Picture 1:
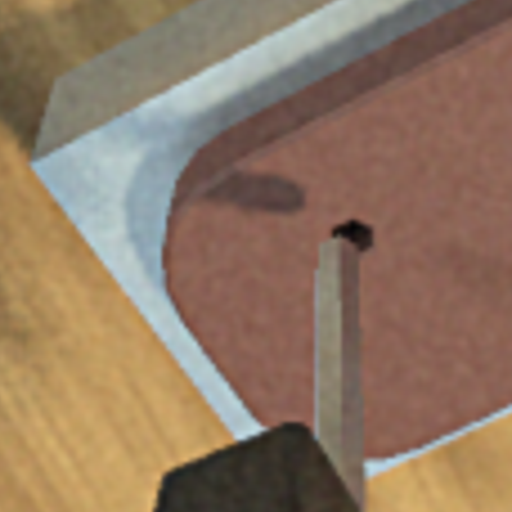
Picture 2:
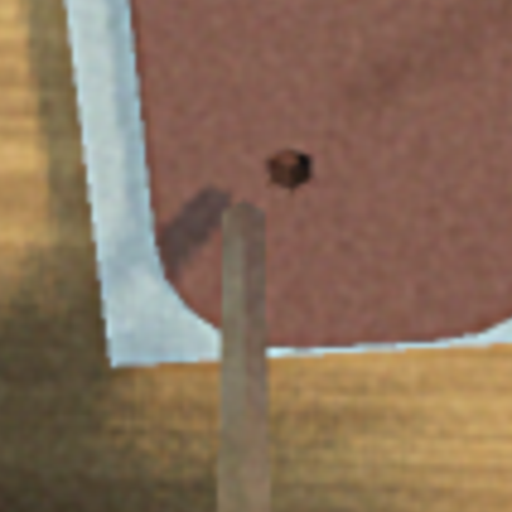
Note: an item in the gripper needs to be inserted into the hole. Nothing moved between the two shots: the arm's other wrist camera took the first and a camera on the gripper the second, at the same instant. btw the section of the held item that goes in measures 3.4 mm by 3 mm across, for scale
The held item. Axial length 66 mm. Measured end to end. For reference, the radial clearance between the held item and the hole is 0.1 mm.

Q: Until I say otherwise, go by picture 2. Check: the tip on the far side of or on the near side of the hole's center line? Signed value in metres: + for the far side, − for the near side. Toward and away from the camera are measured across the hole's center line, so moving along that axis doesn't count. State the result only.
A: 0.000

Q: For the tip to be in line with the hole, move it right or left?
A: right

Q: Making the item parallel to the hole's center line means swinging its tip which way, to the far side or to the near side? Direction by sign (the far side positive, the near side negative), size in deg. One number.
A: 0
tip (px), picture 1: (337, 253)
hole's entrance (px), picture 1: (352, 240)
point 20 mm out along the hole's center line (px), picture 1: (357, 383)
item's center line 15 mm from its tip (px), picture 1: (339, 364)
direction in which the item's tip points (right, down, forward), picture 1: [-0.01, -0.49, 0.87]
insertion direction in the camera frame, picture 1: [-0.01, -0.49, 0.87]
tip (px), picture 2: (244, 219)
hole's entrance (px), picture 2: (290, 172)
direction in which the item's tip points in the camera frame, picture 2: [-0.01, -0.49, 0.87]
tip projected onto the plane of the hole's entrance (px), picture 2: (243, 168)
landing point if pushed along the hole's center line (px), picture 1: (337, 205)

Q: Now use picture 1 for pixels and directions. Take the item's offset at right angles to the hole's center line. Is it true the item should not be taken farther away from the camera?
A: No

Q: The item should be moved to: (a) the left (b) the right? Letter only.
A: b

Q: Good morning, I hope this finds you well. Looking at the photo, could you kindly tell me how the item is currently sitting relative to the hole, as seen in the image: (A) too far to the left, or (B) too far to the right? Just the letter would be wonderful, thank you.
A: A

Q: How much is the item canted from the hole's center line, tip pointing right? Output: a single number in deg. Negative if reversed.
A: 0

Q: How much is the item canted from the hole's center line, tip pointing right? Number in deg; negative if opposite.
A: 0
